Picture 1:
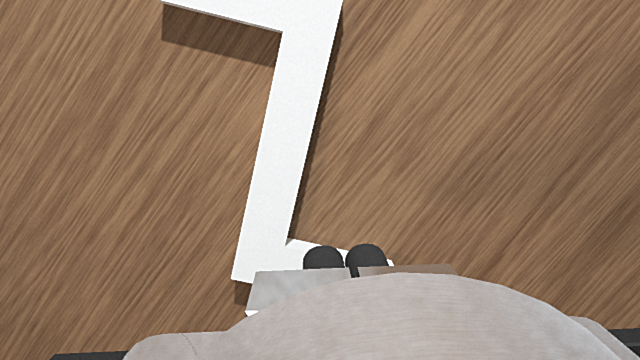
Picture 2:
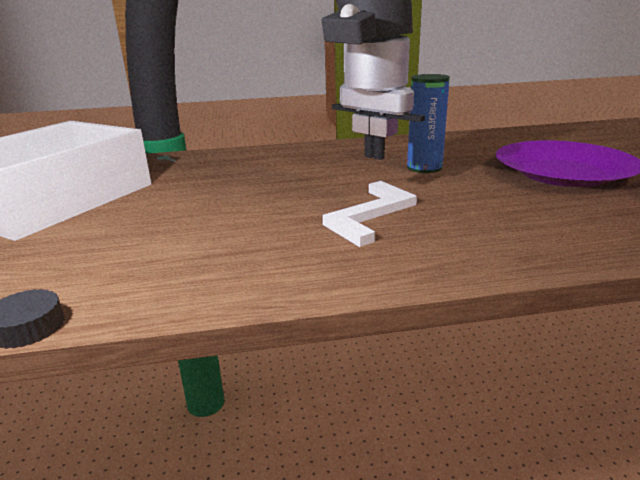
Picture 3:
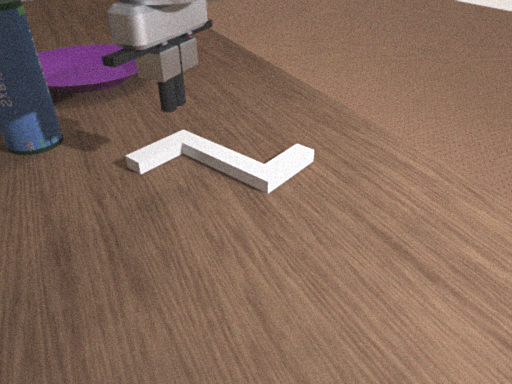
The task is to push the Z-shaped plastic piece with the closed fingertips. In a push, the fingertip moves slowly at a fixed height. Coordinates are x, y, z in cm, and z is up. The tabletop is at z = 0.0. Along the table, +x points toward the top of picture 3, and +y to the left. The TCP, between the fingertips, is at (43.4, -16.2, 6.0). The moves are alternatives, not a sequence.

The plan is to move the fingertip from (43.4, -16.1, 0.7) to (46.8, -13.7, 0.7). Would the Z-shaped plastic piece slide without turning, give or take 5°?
No

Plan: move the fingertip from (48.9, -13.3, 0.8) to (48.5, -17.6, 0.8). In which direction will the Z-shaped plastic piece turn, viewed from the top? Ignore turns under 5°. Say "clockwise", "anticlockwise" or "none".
clockwise

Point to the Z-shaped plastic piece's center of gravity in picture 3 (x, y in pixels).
(221, 158)
